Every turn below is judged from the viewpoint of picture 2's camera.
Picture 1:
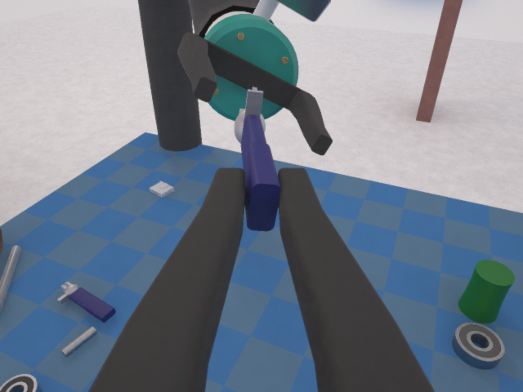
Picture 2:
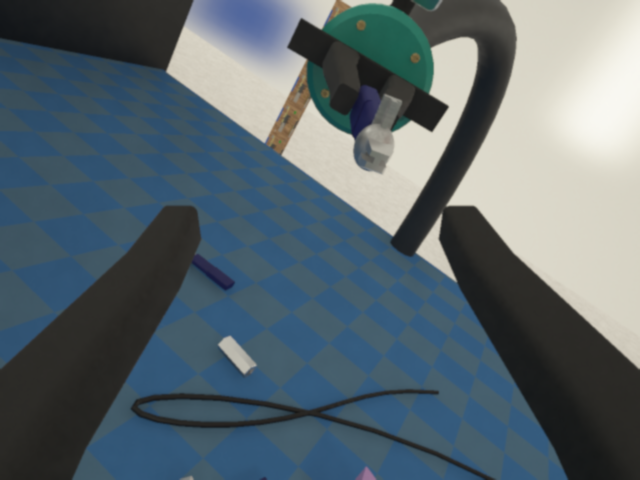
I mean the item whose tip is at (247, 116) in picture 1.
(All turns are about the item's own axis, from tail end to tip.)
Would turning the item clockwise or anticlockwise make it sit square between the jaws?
clockwise
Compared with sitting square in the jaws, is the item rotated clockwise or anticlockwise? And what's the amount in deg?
8 degrees anticlockwise
